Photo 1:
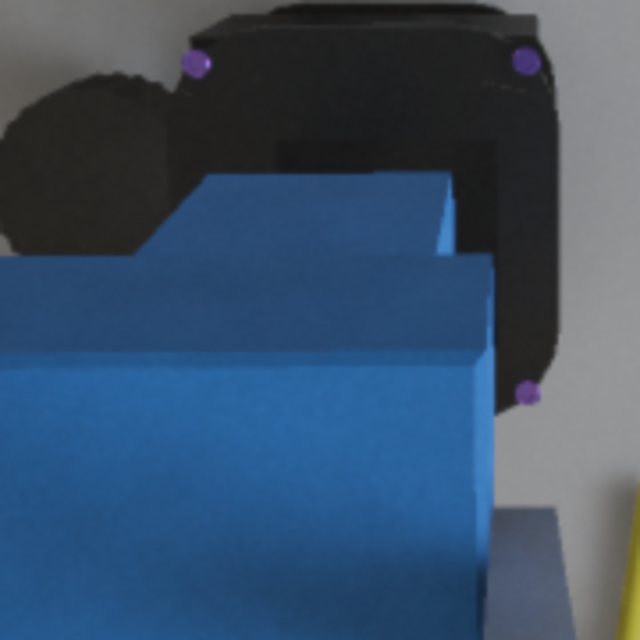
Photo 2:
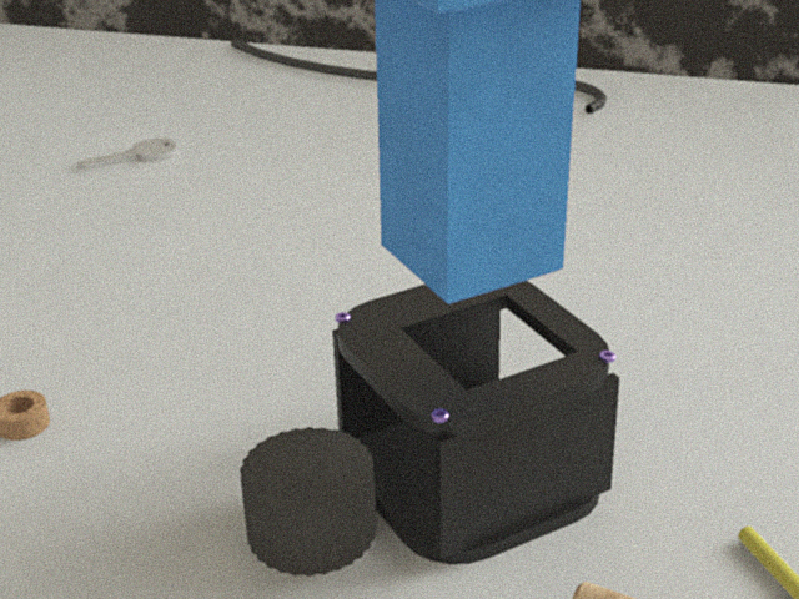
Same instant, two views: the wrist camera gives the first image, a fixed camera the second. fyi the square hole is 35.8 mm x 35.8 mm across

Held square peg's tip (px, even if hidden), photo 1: [335, 288]
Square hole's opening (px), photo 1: [388, 248]
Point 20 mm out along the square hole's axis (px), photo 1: [377, 278]
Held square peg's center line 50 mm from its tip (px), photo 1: [290, 398]
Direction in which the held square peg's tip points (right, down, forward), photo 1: [-0.01, -0.24, 0.97]
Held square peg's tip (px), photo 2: [470, 260]
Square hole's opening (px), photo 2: [487, 339]
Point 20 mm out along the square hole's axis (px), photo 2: [488, 277]
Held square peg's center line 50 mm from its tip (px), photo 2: [473, 82]
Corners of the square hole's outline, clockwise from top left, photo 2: [400, 328], [506, 294], [578, 351], [466, 390]
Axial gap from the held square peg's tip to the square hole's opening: 26.8 mm
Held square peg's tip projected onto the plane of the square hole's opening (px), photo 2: [470, 345]
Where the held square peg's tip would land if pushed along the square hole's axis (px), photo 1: [354, 247]
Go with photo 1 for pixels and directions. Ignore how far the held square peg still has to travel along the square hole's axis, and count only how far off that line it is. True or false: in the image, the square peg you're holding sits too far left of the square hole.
True
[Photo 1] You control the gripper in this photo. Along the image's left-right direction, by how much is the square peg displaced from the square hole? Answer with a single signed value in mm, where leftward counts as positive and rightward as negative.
+5.6 mm
